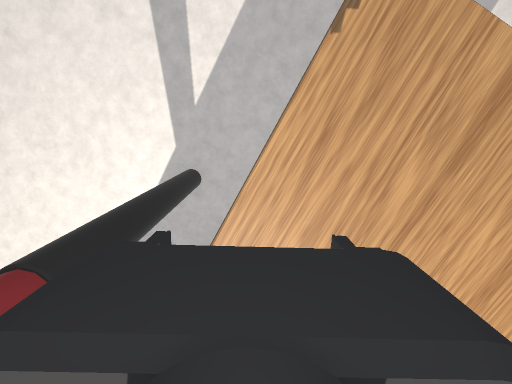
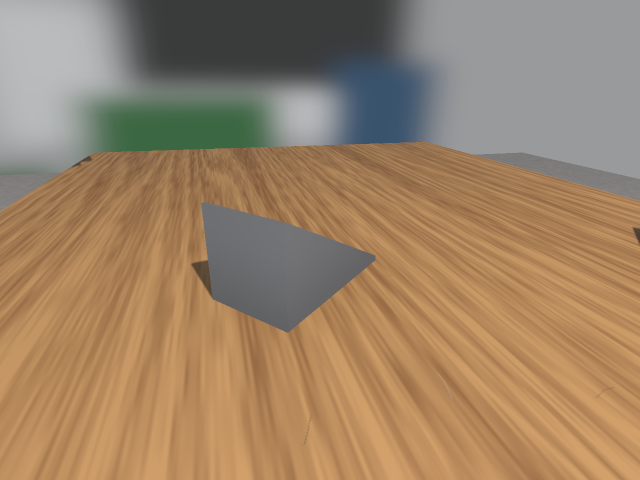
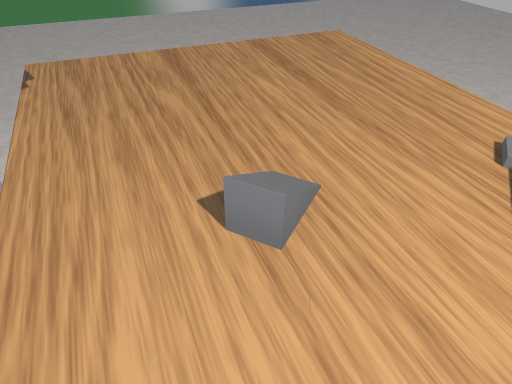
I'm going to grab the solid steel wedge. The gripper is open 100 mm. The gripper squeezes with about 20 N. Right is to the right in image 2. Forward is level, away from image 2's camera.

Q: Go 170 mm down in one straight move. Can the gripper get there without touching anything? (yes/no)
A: no
